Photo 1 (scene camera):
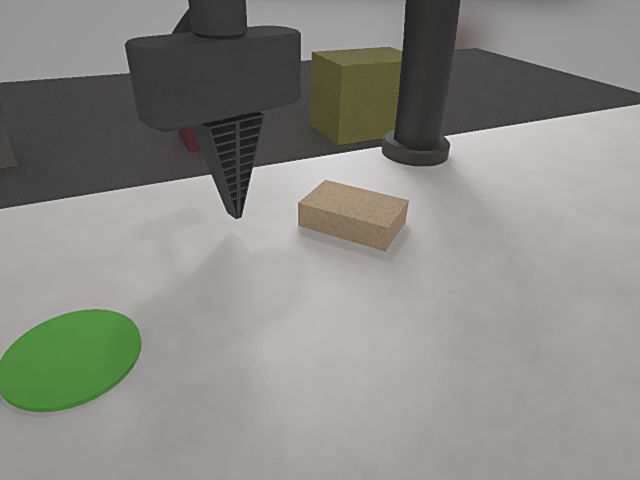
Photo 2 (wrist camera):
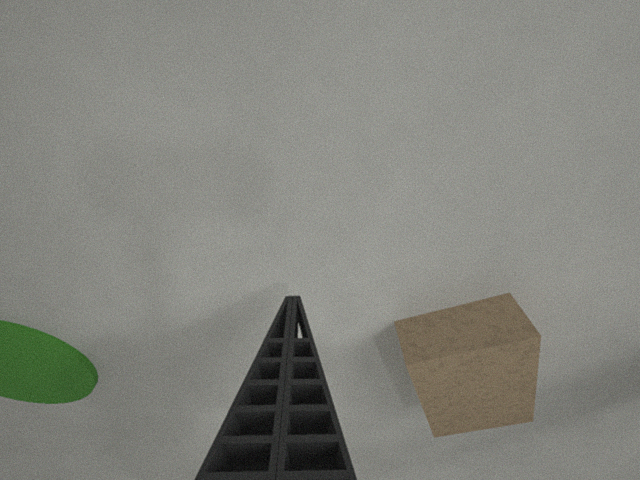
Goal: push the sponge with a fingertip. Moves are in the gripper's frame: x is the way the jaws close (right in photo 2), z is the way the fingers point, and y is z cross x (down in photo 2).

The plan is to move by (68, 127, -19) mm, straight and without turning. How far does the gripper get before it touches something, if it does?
All the way

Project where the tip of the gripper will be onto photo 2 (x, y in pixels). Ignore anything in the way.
(407, 463)

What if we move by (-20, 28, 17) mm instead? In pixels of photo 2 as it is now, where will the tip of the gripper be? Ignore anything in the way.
(260, 319)

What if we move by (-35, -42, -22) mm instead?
(161, 270)

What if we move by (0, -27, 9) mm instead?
(291, 248)
